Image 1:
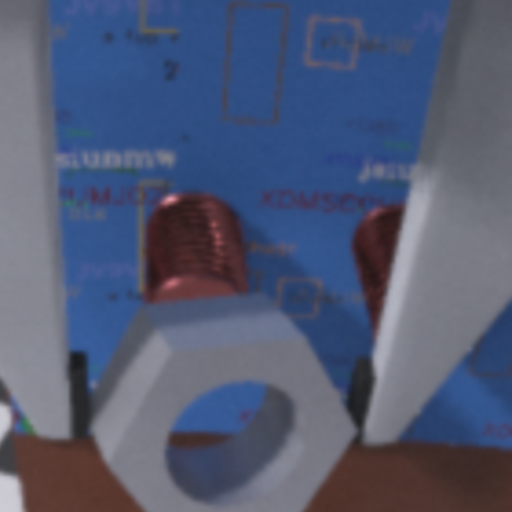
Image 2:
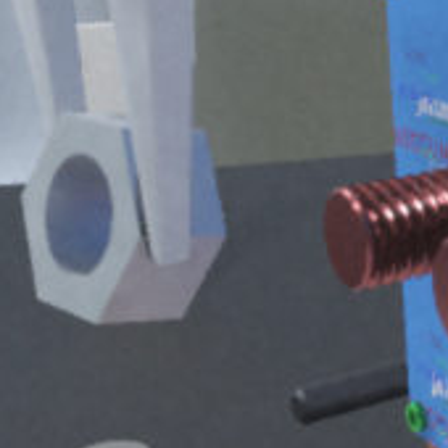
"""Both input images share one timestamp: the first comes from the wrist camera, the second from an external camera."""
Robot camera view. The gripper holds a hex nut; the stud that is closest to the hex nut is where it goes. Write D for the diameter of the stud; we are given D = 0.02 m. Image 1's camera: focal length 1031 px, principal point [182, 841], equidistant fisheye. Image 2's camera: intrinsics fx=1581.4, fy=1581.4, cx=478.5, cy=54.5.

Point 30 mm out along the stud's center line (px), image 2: [190, 271]
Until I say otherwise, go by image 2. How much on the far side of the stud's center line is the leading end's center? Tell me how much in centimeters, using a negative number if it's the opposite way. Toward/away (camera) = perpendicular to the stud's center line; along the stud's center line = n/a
-0.22
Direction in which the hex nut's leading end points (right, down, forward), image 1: [-0.27, -0.77, 0.58]
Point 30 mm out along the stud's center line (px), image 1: [203, 426]
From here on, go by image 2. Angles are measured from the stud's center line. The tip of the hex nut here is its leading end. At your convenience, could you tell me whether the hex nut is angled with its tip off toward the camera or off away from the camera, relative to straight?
Away
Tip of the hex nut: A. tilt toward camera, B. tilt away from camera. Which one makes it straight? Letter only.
A
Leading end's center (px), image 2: [163, 215]
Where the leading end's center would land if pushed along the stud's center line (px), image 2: [339, 182]
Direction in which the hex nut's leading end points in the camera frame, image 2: [0.69, 0.07, 0.72]
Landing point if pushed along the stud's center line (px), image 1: [195, 271]
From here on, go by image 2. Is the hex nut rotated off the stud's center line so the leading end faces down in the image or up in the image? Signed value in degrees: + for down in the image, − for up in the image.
8
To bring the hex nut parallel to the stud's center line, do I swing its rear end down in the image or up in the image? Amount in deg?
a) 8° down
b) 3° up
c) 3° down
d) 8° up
a
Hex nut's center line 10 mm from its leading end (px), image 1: [221, 422]
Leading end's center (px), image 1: [201, 391]
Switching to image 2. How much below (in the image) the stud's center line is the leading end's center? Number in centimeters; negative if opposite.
-1.05
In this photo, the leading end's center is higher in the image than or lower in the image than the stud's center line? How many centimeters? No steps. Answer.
1.05 cm higher
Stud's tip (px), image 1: [197, 318]
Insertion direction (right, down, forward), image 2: [0.86, -0.13, 0.50]
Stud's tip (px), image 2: [344, 240]
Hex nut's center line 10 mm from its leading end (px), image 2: [114, 215]
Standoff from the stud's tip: 3.37 cm
